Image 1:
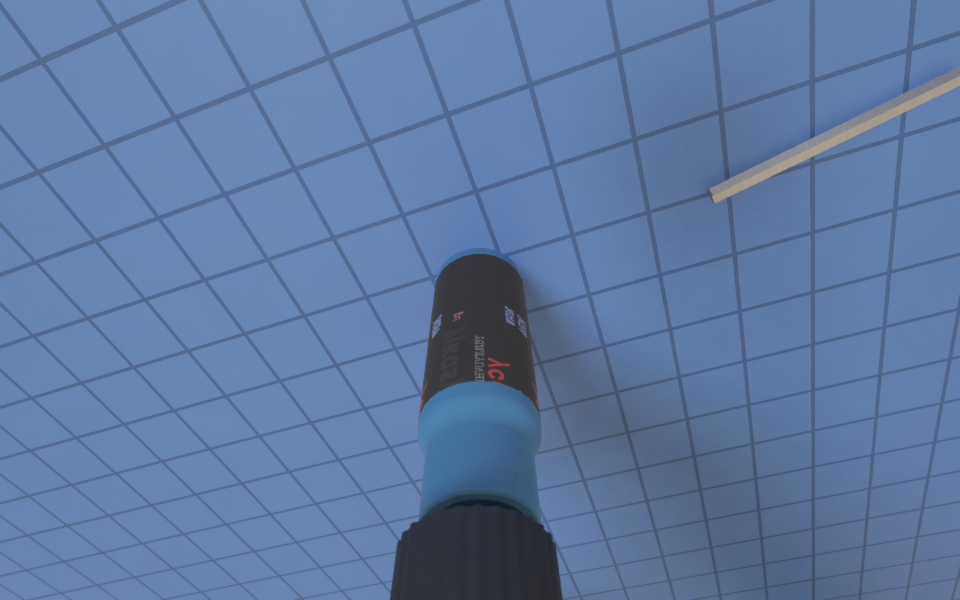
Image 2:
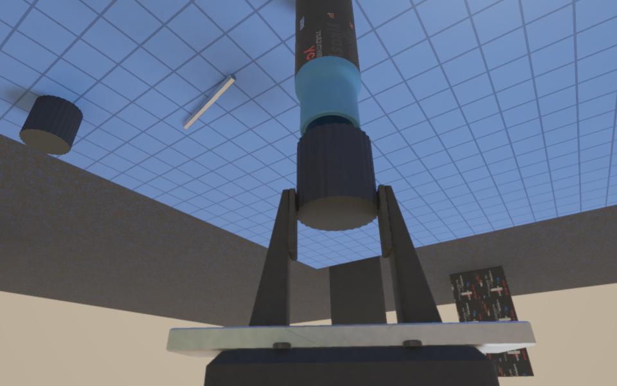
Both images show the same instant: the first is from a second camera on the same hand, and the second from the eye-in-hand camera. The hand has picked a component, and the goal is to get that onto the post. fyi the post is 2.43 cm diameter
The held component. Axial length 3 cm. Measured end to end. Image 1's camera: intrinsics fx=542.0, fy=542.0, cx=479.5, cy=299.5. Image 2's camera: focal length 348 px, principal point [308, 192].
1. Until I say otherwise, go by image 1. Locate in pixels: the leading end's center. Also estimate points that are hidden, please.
[476, 553]
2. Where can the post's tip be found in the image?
[479, 530]
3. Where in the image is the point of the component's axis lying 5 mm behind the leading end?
[476, 580]
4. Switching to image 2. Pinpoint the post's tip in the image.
[330, 132]
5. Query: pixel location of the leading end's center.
[333, 147]
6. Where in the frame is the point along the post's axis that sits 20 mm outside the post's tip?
[332, 174]
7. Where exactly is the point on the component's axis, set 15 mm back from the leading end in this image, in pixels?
[335, 179]
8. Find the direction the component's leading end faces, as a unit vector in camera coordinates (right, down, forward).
[-0.01, -0.87, 0.48]
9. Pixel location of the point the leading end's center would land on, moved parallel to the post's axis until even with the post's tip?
[333, 135]
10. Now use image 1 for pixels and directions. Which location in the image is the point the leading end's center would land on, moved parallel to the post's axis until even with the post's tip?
[476, 523]
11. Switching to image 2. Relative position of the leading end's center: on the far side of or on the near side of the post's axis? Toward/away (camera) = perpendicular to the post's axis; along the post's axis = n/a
Far side
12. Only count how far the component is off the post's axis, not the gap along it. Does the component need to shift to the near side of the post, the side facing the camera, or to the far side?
near
